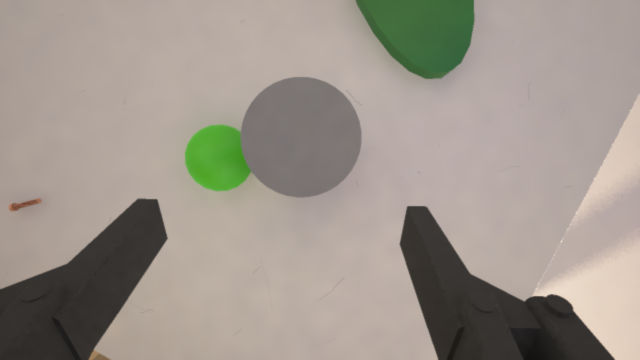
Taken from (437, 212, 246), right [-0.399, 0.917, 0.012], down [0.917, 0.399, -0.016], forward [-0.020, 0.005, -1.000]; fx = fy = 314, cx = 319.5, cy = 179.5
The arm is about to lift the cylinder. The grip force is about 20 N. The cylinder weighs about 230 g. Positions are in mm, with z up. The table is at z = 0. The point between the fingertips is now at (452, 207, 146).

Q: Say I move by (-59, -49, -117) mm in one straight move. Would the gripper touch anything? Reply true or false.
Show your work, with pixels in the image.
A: Path of the gripper's tip: (283, 223) to (270, 95)
Height above the table: 146 mm to 30 mm
After 70 mm, a finger hits the cylinder at (359, 152).
Answer: true

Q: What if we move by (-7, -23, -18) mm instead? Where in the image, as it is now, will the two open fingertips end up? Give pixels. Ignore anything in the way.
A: (137, 172) and (340, 177)
